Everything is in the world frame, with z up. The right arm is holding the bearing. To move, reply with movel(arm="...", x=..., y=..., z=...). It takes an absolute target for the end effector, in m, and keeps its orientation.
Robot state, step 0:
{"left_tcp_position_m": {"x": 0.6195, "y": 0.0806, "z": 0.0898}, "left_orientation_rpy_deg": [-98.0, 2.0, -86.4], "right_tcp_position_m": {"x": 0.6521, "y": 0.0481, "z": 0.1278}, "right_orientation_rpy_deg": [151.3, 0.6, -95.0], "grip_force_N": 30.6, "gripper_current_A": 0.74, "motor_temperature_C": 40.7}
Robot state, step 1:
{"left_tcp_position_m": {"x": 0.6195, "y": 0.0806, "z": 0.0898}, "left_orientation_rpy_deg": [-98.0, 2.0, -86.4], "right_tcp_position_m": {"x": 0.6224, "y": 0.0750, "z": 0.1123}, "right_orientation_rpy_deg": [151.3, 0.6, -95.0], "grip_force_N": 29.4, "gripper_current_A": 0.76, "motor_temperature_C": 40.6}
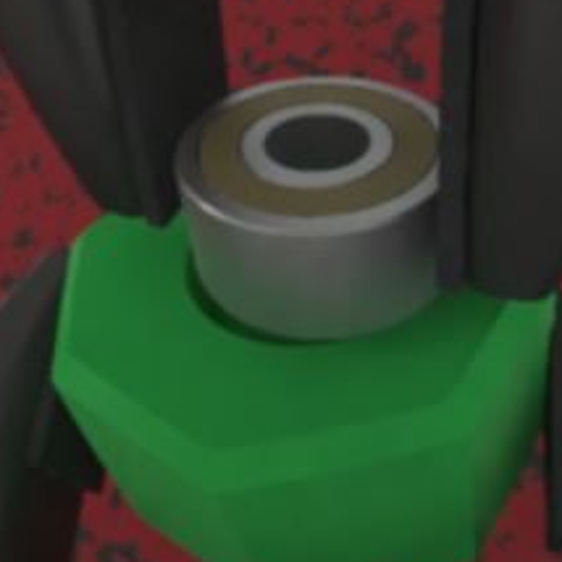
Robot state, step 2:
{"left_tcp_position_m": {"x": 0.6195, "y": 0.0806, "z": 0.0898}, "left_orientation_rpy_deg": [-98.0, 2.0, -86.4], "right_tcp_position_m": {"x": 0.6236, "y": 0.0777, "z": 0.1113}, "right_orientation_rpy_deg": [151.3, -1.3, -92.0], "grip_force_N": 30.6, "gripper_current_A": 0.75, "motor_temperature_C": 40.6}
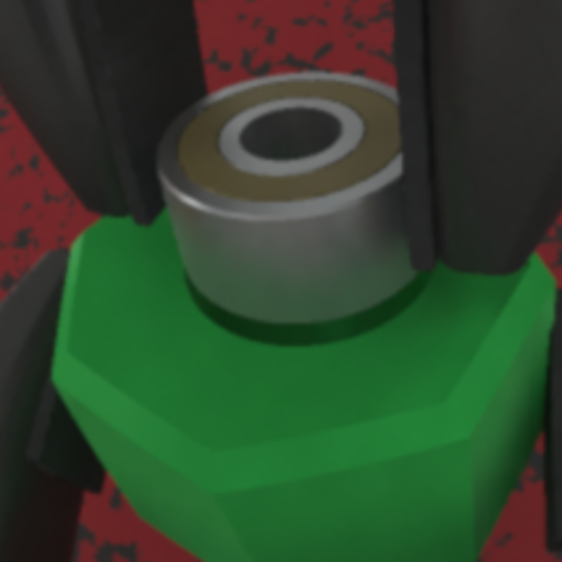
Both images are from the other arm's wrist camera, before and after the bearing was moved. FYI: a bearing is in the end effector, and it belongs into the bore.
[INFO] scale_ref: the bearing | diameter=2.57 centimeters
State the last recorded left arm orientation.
[-98.0, 2.0, -86.4]

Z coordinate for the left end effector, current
0.0898 m

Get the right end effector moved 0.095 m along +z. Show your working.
Now at {"x": 0.6236, "y": 0.0777, "z": 0.1113}
Move by {"x": 0.0000, "y": 0.0000, "z": 0.0950}
x: 0.6236 + 0.0000 = 0.6236
y: 0.0777 + 0.0000 = 0.0777
z: 0.1113 + 0.0950 = 0.2063
Answer: movel(arm="right", x=0.6236, y=0.0777, z=0.2063)
